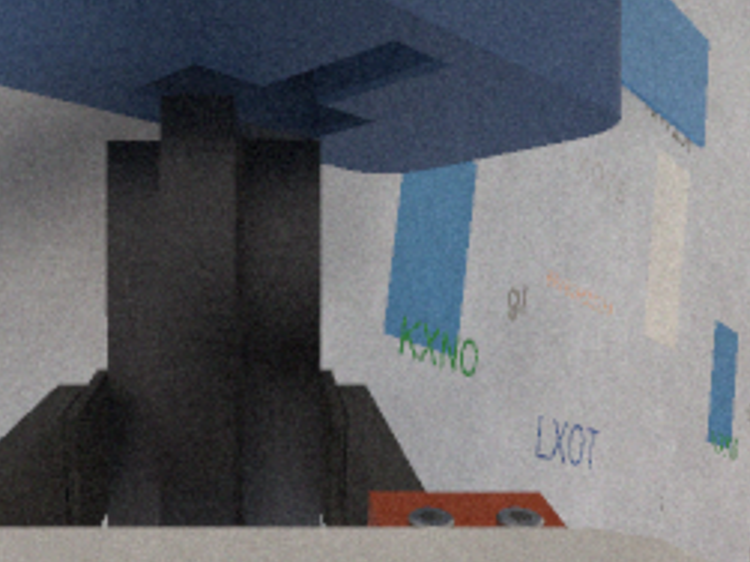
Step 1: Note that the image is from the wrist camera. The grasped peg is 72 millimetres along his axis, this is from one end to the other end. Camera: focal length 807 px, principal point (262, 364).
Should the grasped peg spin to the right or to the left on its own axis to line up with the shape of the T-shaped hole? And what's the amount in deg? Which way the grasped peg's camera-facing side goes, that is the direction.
46 degrees right
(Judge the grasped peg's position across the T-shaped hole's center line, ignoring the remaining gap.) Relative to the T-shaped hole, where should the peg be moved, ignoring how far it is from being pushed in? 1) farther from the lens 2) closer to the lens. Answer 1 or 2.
2
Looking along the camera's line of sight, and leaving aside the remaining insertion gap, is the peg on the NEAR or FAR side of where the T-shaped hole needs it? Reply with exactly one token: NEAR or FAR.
FAR
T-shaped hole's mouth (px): (314, 89)
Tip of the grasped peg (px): (210, 131)
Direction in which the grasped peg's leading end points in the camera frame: [0.00, -1.00, -0.01]
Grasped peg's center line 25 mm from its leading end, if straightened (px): (210, 288)
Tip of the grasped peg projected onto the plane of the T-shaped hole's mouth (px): (210, 115)
